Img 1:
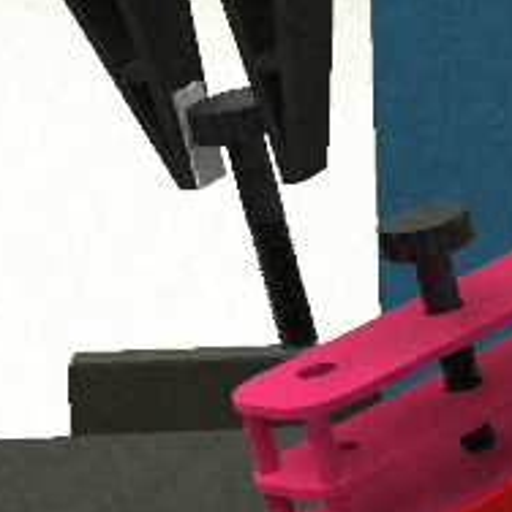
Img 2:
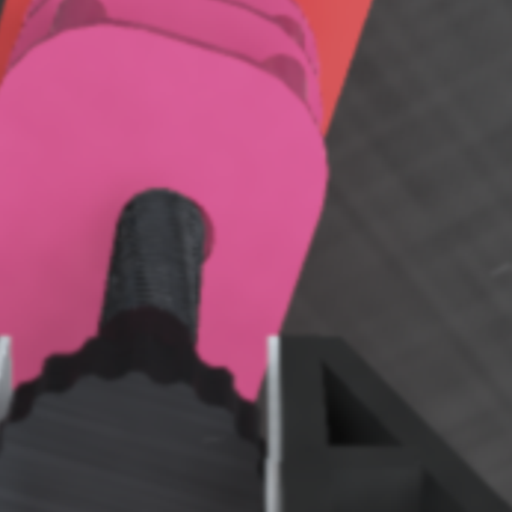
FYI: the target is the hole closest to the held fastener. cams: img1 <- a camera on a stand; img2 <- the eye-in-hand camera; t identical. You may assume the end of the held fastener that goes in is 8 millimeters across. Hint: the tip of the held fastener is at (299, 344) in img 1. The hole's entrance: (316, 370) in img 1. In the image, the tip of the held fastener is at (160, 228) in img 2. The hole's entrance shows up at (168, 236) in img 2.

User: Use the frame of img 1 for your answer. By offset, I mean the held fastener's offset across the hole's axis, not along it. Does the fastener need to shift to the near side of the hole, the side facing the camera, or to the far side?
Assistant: far

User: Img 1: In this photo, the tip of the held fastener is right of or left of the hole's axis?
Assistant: left

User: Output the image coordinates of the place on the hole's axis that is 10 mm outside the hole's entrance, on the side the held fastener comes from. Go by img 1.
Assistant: (304, 324)

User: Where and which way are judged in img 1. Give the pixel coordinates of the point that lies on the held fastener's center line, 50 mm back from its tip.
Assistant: (235, 105)

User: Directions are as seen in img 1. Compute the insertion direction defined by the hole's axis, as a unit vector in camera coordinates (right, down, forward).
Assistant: [0.19, 0.93, 0.31]

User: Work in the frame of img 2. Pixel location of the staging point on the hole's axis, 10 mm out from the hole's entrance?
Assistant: (164, 277)

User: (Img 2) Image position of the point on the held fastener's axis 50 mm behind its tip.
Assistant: (128, 495)

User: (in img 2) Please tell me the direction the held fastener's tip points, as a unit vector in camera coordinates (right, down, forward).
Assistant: [0.00, -0.38, 0.93]

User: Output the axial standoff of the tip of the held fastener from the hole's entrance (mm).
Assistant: 7 mm

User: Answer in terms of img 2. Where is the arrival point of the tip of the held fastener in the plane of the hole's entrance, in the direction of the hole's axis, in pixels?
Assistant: (164, 200)

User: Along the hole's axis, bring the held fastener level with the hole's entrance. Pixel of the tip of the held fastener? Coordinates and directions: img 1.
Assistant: (308, 377)
